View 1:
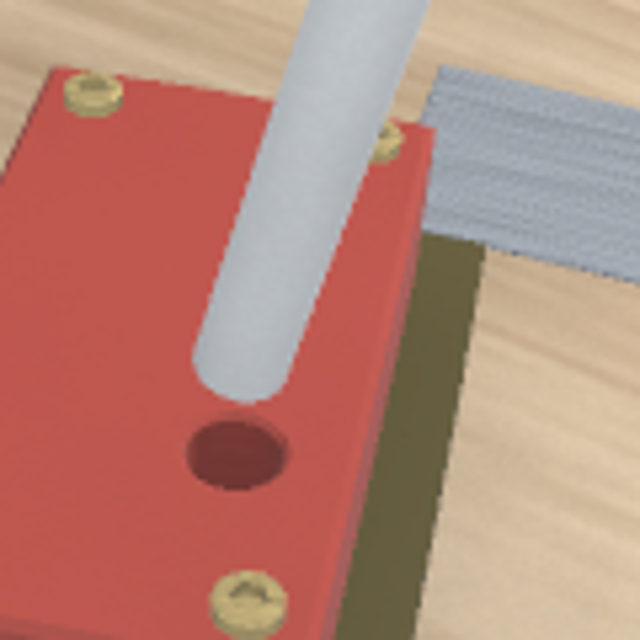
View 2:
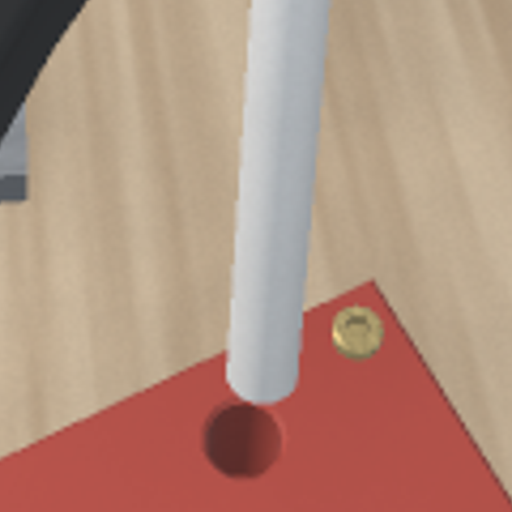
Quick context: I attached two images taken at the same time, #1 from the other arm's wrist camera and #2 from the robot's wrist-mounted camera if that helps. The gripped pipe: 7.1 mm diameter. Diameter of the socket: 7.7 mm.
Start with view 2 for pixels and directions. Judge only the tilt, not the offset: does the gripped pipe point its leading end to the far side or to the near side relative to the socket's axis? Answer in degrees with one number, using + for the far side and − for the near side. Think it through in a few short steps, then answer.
Leading end at [262, 373]
30 mm back along its center line: [280, 135]
If it were straight, that would be at [282, 190]
The difference has a component of 58.8 px to the far side
At about 9.35 px/mm, that's 58.8 / 9.35 = 6.3 mm
Its rear end leans asin(6.3 / 30) = 12° that way, so its leading end points to the near side
=> -12
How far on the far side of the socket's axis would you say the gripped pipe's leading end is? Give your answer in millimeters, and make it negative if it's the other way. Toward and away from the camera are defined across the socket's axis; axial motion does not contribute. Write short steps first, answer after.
View 2: leading end at [262, 373], socket at [244, 437]
View 1: leading end at [240, 363], socket at [234, 450]
Let g be the gap along the axis, d the offset away from view 2's camera, and s the offset to the right in view 2
s ≈ 1.1 mm
In view 2 it looks 5.8 mm out along the axis: 0.48 g + 0.88 d - 0.01 s = 5.8
In view 1 it looks 6.4 mm out along the axis: 0.71 g - 0.47 d - 0.53 s = 6.4
Solving: g = 10.4 mm, d = 0.9 mm
=> 0.9
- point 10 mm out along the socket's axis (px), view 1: [241, 356]
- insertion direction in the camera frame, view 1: [-0.05, 0.66, 0.75]
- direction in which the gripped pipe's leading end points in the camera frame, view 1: [-0.22, 0.54, 0.81]
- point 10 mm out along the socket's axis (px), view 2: [249, 384]
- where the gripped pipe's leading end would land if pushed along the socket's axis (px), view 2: [256, 430]
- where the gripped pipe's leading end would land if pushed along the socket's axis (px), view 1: [232, 463]
